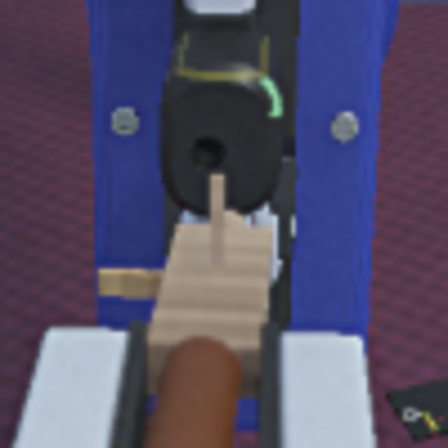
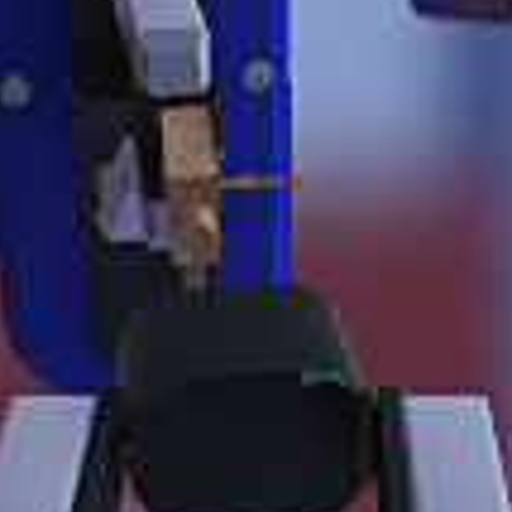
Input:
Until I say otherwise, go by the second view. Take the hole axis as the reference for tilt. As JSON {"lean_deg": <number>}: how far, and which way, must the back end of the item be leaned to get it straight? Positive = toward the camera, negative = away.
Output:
{"lean_deg": 2}
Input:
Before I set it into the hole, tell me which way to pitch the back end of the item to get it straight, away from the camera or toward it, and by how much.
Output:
Toward the camera by 2°
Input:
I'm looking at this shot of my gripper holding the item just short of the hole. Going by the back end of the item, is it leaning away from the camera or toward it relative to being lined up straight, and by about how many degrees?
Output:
Away from the camera, 2°
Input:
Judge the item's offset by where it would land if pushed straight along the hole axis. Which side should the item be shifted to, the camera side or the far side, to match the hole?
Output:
The far side, 3.0 mm.
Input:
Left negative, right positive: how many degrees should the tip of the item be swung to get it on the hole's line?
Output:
2°
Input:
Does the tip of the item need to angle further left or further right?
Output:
Further right
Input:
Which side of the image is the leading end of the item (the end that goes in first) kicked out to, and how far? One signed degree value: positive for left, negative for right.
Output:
2°
